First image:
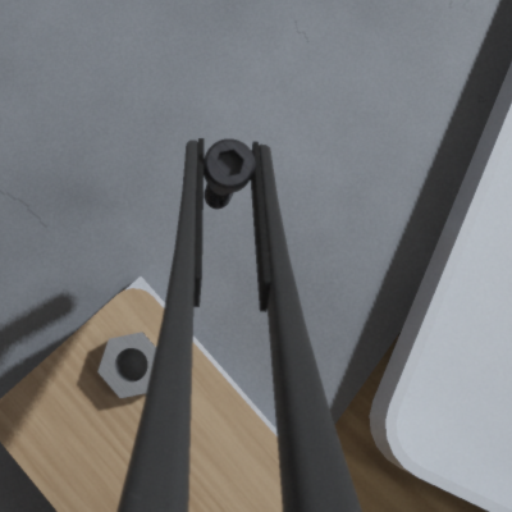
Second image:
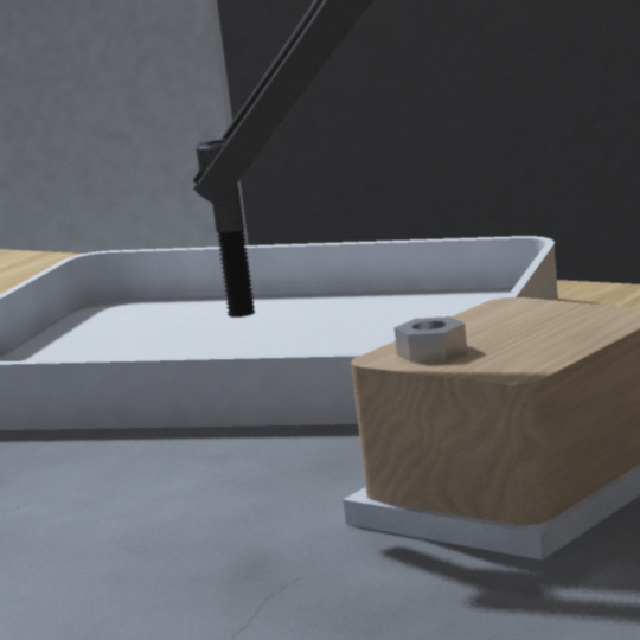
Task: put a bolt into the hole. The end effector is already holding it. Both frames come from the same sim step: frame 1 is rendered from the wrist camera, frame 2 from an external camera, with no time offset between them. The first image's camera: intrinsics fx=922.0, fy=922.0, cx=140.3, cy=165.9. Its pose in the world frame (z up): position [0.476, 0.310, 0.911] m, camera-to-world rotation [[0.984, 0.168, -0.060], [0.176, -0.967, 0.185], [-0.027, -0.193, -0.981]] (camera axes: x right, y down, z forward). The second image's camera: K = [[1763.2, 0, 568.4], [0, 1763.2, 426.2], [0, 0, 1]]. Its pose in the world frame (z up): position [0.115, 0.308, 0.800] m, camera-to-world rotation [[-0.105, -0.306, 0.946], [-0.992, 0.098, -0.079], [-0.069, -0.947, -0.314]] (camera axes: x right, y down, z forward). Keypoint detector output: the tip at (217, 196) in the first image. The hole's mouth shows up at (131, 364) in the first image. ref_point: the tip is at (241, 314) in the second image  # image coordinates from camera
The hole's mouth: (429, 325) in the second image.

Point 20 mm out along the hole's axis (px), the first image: (127, 366)
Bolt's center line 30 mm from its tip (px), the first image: (227, 169)
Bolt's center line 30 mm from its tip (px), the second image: (222, 173)
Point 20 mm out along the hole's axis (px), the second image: (420, 230)
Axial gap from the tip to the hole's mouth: 3.0 mm
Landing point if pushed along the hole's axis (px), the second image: (243, 328)
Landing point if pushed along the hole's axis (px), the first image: (216, 198)
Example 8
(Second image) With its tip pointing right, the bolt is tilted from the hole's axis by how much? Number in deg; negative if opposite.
0
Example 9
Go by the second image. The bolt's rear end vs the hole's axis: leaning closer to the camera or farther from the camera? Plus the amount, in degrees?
0°
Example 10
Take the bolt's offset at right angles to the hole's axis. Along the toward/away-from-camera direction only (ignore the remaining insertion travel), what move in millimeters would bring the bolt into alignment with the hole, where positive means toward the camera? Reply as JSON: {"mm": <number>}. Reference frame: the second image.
{"mm": 14.1}
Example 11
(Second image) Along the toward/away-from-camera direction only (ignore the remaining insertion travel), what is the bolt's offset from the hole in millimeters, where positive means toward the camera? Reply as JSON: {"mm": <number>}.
{"mm": -14.1}
